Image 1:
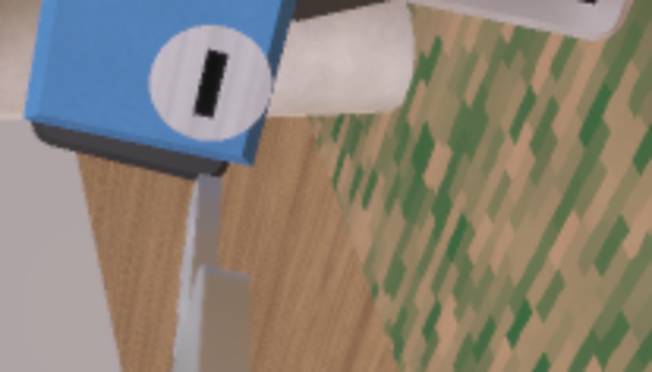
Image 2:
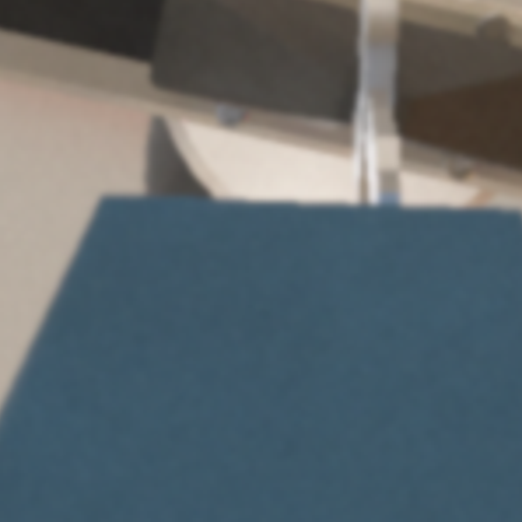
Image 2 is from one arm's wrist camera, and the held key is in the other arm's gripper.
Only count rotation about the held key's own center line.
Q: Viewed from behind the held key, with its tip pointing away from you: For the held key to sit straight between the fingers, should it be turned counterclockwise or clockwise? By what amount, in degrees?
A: counterclockwise, 11°
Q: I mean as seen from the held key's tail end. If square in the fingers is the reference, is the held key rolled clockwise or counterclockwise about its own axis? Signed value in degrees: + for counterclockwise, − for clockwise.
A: -11
